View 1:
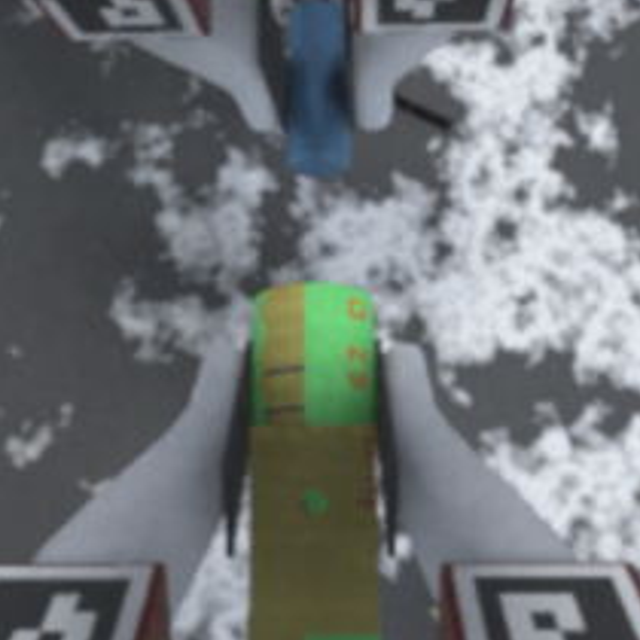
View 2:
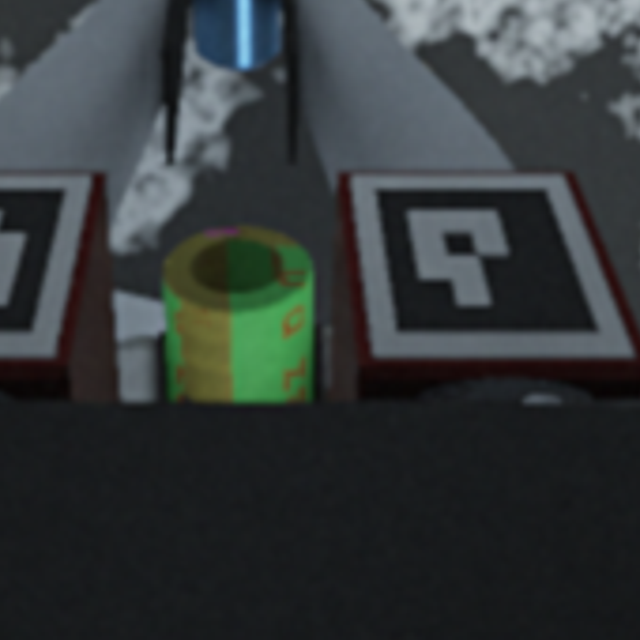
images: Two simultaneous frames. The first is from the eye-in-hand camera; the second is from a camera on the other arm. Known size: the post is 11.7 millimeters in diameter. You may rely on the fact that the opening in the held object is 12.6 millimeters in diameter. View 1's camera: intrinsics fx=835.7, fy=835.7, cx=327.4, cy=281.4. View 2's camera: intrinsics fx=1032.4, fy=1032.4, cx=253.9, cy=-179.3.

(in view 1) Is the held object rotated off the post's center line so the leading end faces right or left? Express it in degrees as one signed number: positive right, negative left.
-0.3

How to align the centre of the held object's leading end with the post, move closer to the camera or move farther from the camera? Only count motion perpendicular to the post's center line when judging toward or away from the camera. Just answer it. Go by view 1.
farther

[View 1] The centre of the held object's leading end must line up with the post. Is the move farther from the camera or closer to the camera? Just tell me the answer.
farther

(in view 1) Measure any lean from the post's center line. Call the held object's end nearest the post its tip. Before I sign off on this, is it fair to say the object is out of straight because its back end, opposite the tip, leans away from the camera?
No

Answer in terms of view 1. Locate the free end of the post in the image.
[318, 169]

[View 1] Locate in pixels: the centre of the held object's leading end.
[313, 302]

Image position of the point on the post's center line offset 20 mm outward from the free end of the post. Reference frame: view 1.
[318, 276]

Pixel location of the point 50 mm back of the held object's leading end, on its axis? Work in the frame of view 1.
[315, 631]

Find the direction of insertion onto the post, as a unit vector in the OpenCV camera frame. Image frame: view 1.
[0.00, -0.97, 0.24]

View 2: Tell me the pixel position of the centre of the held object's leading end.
[237, 265]

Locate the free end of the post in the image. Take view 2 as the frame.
[237, 54]

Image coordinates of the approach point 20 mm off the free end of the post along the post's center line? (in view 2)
[238, 185]

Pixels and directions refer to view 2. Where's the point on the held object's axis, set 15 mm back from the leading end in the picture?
[239, 368]

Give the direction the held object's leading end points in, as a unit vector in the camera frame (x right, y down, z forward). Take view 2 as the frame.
[-0.02, -0.99, -0.15]

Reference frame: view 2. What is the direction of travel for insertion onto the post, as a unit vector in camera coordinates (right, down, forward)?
[-0.01, -0.96, -0.27]

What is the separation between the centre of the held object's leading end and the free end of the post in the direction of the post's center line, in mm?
26.4 mm

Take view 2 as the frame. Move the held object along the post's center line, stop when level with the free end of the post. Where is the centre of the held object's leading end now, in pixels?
[235, 86]

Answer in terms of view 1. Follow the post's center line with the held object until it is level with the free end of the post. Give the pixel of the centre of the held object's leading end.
[313, 152]
